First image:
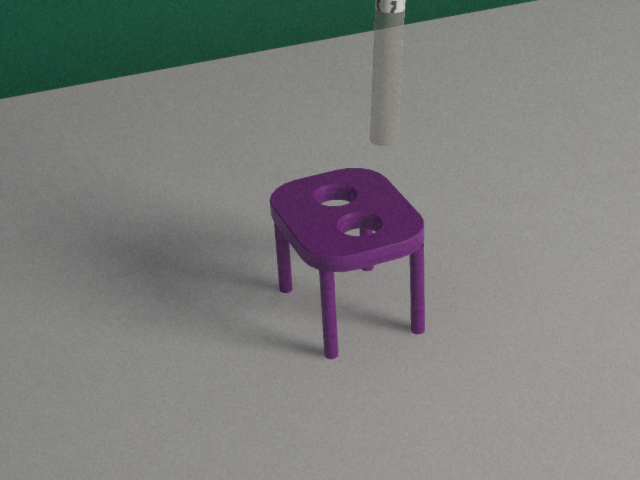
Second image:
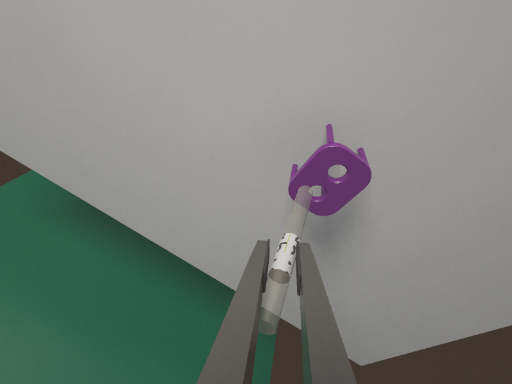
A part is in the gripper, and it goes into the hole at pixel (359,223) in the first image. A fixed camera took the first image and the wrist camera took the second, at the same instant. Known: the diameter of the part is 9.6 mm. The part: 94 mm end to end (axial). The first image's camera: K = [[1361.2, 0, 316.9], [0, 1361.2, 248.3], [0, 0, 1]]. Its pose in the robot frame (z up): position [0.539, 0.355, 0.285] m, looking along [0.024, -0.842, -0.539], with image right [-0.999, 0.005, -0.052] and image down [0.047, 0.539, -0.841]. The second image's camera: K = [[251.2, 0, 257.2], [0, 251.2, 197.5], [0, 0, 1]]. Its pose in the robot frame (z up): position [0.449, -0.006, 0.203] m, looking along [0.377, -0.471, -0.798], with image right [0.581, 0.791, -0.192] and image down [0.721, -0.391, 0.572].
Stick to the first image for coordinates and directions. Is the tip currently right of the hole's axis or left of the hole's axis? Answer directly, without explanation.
right
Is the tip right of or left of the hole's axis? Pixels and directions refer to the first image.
right
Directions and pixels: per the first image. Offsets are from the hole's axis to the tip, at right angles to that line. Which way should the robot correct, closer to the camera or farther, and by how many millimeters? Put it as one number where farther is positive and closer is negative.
-18.8 mm
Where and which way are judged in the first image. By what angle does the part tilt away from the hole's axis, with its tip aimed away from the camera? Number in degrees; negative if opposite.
-6
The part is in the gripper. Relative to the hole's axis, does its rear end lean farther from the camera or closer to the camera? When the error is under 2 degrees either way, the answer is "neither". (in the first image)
farther
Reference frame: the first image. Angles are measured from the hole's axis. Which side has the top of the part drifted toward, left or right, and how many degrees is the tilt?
Right, 4°
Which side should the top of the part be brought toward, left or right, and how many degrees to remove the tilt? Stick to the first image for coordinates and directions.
Left, 4°
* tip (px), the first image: (383, 141)
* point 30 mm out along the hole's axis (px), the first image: (356, 145)
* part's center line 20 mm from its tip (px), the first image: (386, 86)
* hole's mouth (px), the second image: (337, 173)
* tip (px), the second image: (305, 191)
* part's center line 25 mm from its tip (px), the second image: (298, 214)
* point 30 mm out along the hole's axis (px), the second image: (340, 198)
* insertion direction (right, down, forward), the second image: [0.19, -0.57, 0.80]
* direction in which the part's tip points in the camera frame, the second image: [0.31, -0.55, 0.77]
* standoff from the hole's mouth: 21.2 mm
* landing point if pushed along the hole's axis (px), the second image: (306, 175)
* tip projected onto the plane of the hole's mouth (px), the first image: (385, 194)
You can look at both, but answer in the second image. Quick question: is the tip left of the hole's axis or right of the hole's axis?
left
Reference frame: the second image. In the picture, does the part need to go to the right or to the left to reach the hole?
It needs to go to the right.
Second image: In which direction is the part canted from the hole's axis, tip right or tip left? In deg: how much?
7 degrees right
